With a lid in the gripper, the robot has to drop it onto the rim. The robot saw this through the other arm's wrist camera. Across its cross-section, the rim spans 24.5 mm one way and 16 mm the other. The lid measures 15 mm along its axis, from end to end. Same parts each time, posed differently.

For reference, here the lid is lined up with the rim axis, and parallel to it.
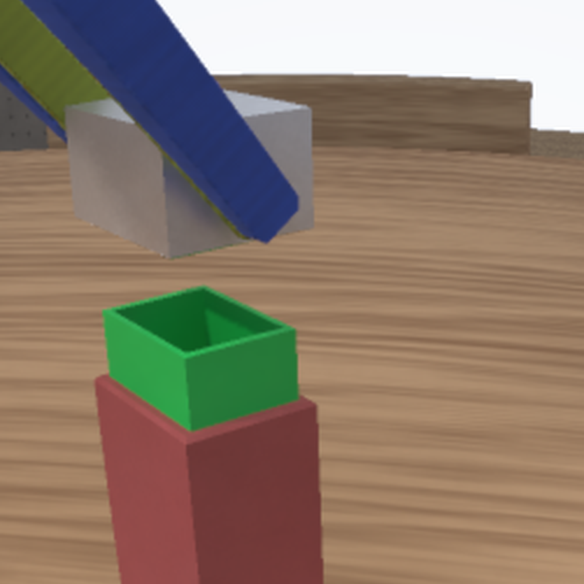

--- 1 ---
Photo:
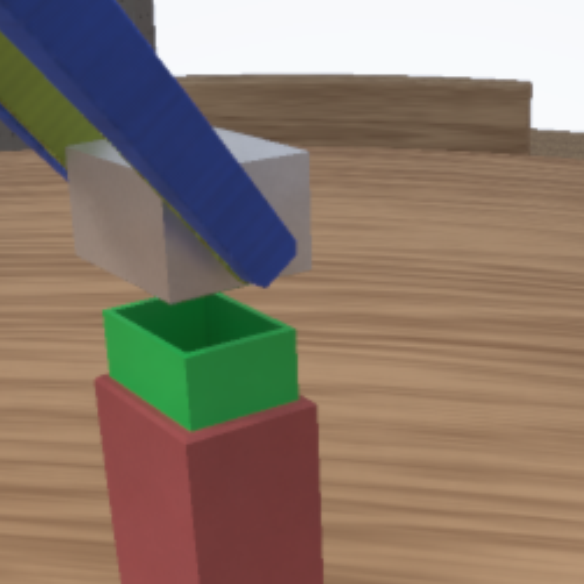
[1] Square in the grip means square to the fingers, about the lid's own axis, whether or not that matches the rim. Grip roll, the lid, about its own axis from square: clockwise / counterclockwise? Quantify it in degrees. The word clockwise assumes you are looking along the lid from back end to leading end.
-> 0 deg
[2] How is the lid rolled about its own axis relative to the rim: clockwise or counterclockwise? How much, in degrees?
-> 0 deg
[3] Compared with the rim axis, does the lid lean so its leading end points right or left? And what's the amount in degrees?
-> 0 deg
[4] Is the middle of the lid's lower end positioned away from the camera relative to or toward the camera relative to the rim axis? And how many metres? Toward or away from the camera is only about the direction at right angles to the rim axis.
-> Away, 0.0001 m
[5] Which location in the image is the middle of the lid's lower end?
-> [188, 262]
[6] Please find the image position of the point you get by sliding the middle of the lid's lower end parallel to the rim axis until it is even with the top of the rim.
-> [192, 318]
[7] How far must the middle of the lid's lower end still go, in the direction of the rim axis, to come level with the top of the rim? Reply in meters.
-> 0.0078 m

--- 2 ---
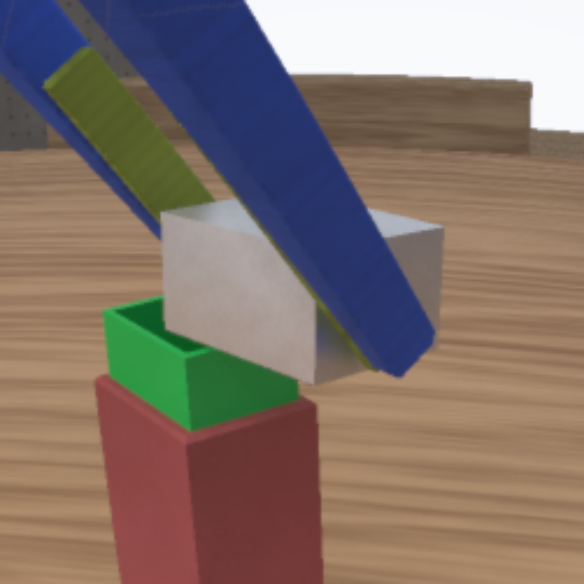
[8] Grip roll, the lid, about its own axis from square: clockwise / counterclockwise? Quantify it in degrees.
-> Counterclockwise, 8 deg
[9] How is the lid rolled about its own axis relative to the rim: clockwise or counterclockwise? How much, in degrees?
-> Counterclockwise, 8 deg
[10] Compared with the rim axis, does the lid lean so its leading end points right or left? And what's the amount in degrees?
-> Left, 2 deg
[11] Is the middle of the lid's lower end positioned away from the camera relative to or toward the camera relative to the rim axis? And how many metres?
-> Toward, 0.0127 m
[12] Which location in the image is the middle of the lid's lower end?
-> [298, 339]
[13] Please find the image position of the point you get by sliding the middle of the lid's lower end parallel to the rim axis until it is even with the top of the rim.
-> [298, 345]
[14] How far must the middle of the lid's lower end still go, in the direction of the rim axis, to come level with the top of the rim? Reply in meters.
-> 0.0007 m
